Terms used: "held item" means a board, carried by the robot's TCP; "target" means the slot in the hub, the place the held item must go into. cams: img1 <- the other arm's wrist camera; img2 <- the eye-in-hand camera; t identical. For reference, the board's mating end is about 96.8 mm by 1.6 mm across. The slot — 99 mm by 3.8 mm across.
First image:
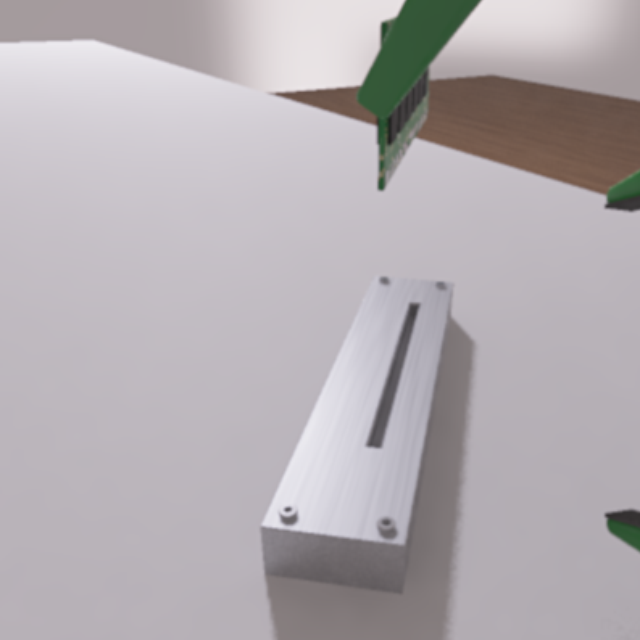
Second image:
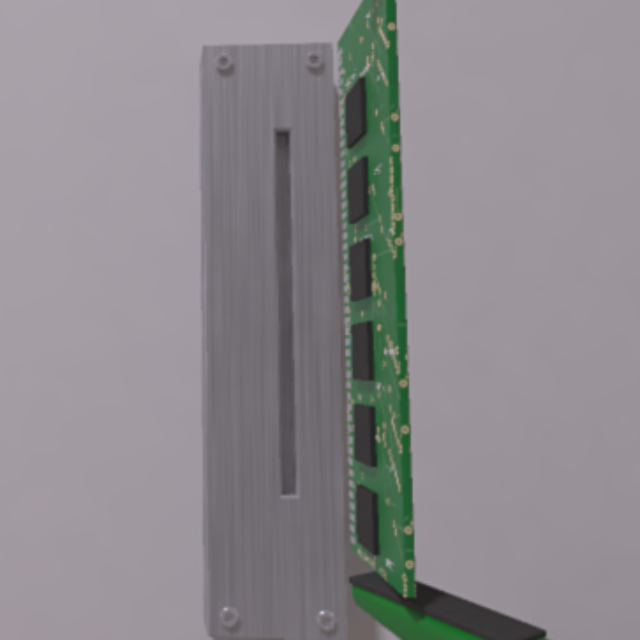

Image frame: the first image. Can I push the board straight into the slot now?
Yes. It's lined up and straight, so push it straight in.
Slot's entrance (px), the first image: (398, 361)
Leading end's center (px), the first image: (407, 146)
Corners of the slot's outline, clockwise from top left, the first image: (410, 303), (419, 303), (380, 446), (367, 444)
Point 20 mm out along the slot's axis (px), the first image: (400, 310)
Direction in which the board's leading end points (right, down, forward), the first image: [-0.02, 0.87, 0.48]
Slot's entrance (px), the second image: (286, 308)
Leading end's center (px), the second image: (348, 287)
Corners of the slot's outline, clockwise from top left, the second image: (276, 132), (290, 132), (296, 493), (282, 493)
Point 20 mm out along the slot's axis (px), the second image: (298, 303)
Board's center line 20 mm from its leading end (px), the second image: (373, 277)
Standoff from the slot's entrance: 74.4 mm
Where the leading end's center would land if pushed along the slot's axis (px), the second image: (287, 310)
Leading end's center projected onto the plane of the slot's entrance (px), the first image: (399, 362)
